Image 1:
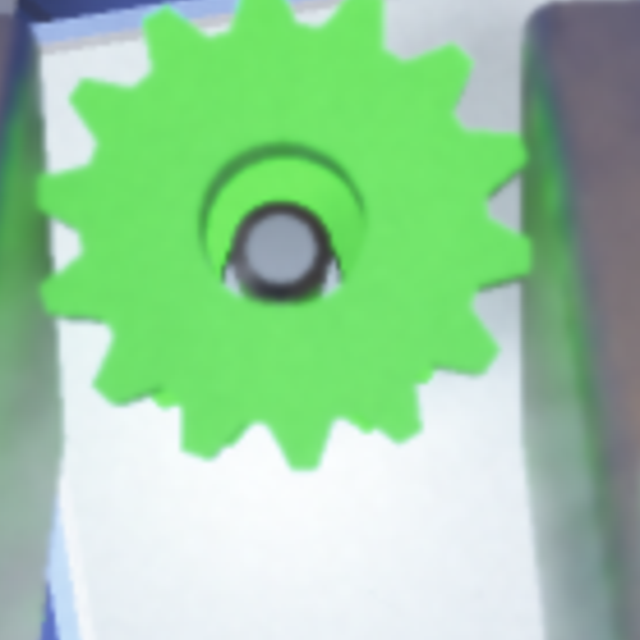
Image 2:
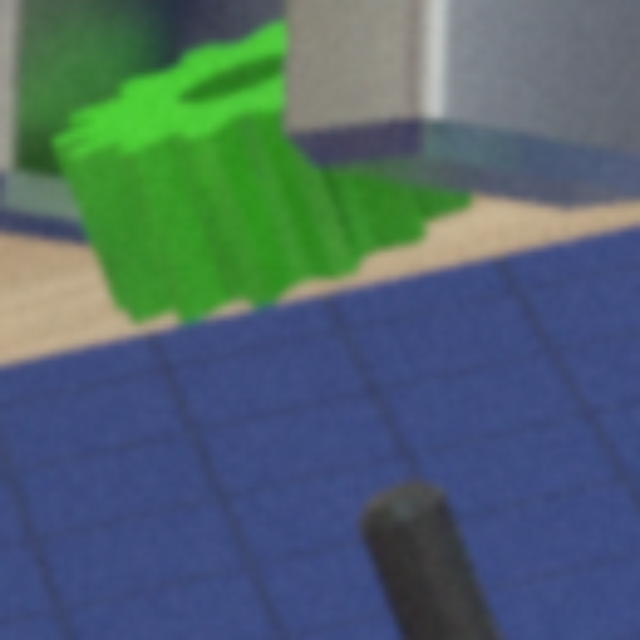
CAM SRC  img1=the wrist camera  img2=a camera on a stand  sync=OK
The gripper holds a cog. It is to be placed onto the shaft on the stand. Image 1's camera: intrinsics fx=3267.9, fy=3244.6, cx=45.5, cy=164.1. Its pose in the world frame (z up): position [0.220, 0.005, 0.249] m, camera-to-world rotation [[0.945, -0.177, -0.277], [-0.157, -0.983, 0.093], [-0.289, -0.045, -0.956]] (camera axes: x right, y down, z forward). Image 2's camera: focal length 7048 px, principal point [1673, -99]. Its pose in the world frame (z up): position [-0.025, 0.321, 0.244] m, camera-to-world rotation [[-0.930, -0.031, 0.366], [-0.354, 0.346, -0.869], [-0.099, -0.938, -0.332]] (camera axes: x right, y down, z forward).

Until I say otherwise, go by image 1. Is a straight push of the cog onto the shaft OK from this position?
Yes. It's lined up and straight, so push it straight on.

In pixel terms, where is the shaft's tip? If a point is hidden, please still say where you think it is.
[280, 248]

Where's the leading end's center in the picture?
[286, 237]

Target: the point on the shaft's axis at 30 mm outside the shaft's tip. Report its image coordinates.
[279, 207]

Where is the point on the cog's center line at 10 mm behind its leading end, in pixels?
[282, 223]

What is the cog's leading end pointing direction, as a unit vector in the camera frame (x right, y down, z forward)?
[0.09, 0.08, 0.99]

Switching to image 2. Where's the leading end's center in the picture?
[301, 244]

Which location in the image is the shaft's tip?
[395, 493]

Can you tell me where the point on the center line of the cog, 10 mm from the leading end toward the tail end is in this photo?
[240, 80]

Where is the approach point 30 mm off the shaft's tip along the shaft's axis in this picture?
[206, 2]

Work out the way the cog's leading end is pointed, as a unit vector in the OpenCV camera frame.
[0.29, 0.92, 0.25]

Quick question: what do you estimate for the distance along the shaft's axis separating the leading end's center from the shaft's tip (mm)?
15.2 mm

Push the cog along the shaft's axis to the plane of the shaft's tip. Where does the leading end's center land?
[395, 491]

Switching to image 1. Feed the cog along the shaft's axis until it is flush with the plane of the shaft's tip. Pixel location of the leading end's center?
[286, 255]

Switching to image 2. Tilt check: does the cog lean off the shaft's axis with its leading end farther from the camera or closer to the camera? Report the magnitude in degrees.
Farther, 1 degree
